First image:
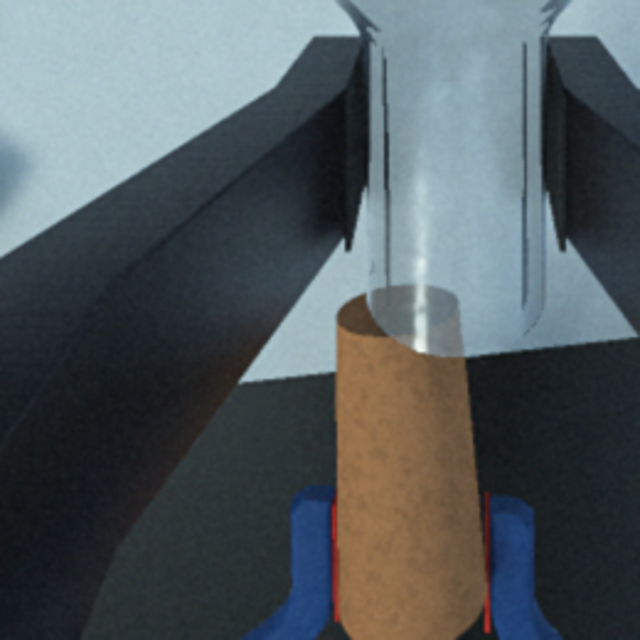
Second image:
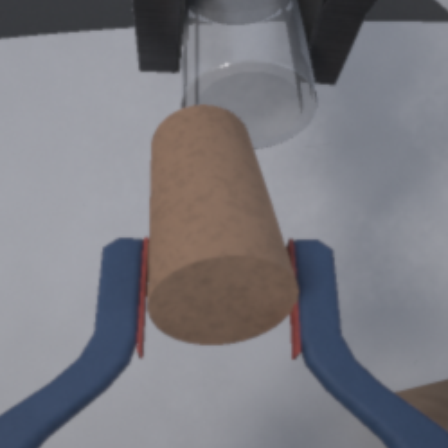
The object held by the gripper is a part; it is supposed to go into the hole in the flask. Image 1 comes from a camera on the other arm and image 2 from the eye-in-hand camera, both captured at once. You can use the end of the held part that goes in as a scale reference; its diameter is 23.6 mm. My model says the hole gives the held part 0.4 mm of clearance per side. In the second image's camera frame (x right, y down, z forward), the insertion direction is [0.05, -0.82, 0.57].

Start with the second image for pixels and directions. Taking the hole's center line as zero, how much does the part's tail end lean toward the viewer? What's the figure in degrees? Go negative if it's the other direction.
16

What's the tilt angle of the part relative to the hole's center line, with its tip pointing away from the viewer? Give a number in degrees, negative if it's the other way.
16

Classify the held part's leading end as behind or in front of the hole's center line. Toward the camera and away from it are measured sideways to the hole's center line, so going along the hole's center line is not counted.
behind

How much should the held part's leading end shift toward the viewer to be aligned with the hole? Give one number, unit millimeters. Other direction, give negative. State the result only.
3

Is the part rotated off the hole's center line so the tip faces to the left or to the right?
left

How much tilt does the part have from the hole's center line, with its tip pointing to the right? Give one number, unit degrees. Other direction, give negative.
-6

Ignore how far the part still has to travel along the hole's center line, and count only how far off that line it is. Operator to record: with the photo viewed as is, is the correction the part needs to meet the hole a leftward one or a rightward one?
Rightward
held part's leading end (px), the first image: (397, 308)
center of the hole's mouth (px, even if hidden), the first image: (456, 289)
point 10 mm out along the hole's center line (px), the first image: (457, 344)
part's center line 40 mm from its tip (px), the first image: (412, 571)
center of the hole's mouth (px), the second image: (249, 109)
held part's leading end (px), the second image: (200, 146)
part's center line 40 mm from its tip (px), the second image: (221, 290)
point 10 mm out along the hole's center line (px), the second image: (252, 145)
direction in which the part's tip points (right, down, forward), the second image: [-0.02, -0.62, 0.78]
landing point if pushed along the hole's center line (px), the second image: (200, 121)
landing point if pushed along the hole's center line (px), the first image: (397, 270)

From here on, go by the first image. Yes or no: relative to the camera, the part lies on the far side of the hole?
Yes
